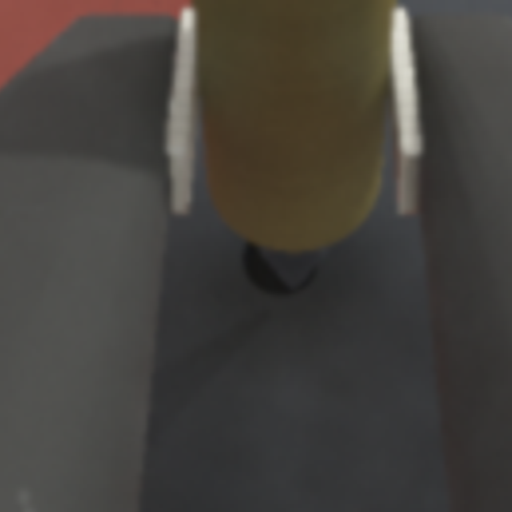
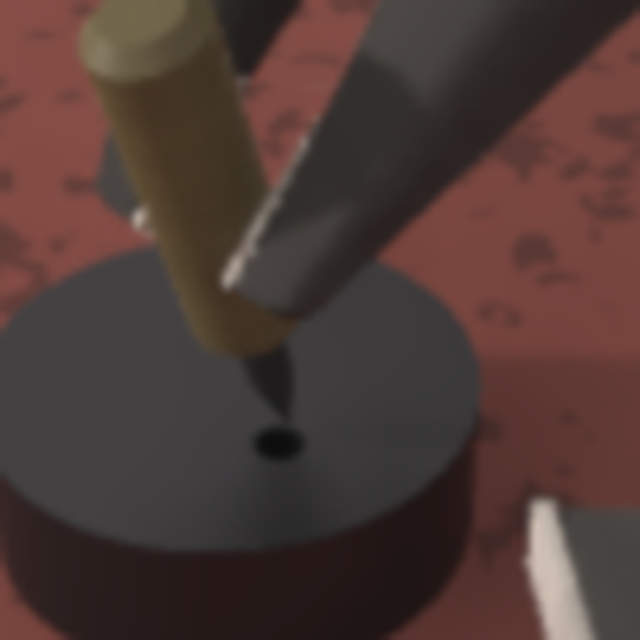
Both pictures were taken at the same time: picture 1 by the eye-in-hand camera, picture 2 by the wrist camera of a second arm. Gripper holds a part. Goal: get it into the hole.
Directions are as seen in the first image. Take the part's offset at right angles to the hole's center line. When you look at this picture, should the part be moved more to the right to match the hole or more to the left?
left
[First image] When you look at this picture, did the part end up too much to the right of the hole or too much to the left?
right
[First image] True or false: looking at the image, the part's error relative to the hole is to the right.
True
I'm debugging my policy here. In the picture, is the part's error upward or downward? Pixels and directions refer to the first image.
Downward
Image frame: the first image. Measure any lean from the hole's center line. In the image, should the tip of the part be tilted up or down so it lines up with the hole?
up
